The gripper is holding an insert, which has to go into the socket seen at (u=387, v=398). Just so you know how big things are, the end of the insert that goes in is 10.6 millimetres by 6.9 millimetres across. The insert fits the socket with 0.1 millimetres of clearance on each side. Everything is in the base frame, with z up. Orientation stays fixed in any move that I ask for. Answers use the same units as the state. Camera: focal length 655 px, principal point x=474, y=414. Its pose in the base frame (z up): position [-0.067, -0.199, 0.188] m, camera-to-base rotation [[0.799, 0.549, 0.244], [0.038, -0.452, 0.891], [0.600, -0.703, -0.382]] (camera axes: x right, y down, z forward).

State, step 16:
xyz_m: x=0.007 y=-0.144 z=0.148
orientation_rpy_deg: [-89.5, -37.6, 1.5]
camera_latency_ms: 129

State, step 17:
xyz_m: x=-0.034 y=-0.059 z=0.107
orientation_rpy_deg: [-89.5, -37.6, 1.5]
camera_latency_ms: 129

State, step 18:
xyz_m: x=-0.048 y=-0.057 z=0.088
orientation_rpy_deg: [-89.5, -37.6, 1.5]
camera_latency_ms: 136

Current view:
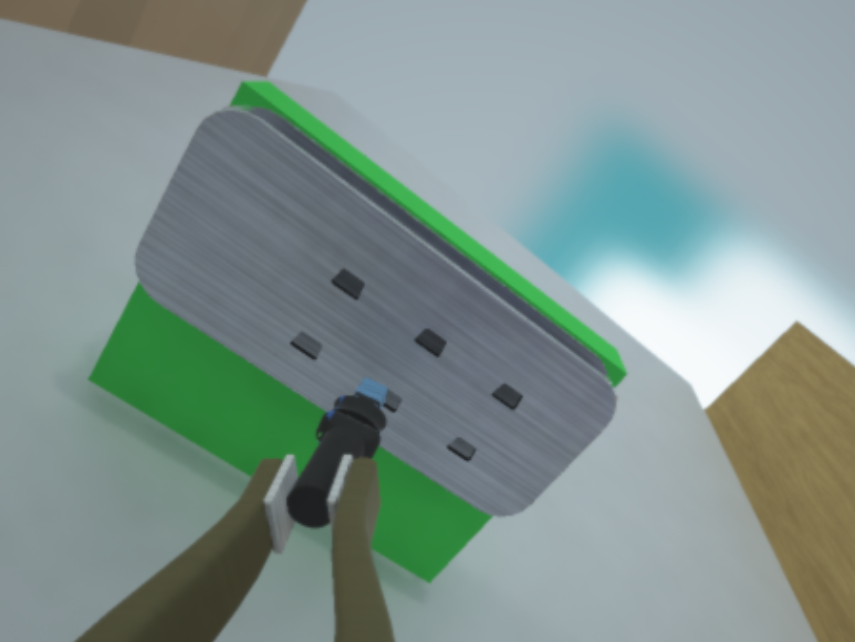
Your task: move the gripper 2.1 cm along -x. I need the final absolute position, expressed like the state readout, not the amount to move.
x=-0.069 y=-0.057 z=0.088

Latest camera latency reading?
136 ms

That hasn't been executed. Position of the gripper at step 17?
x=-0.034 y=-0.059 z=0.107

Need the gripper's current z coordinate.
0.088 m
